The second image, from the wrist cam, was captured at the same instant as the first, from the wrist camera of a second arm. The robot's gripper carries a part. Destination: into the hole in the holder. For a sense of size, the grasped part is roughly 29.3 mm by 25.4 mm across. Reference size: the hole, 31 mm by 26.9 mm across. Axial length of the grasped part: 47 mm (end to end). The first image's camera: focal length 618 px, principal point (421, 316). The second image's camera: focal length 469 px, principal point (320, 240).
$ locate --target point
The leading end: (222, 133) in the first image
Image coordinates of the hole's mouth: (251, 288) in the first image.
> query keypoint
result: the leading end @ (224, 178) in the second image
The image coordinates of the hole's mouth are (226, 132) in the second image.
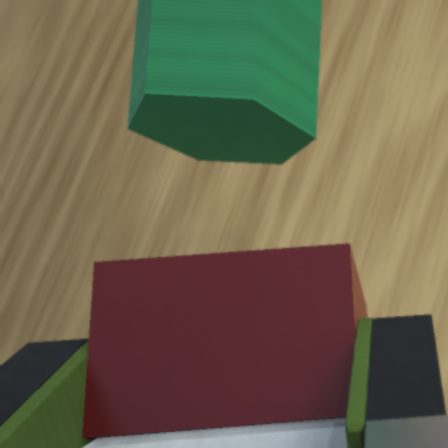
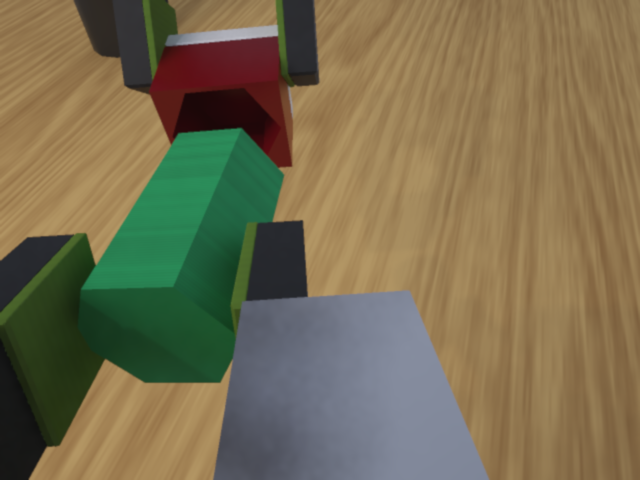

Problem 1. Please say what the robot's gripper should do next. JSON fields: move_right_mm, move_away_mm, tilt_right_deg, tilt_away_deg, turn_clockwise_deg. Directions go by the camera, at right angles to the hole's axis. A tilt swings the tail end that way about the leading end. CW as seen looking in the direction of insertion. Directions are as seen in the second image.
{"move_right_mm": -1.2, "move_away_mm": 5.7, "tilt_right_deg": 9, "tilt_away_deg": 7, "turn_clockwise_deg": 3}
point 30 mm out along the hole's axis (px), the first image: (250, 119)
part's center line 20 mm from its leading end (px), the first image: (230, 15)
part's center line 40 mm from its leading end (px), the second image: (171, 306)
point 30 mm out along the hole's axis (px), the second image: (214, 210)
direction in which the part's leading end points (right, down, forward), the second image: [0.09, -0.66, 0.74]
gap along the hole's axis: 2.43 cm
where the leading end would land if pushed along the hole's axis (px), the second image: (233, 116)
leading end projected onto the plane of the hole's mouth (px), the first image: (221, 278)
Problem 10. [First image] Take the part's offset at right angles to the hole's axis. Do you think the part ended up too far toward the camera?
Yes
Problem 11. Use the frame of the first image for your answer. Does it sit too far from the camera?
No.
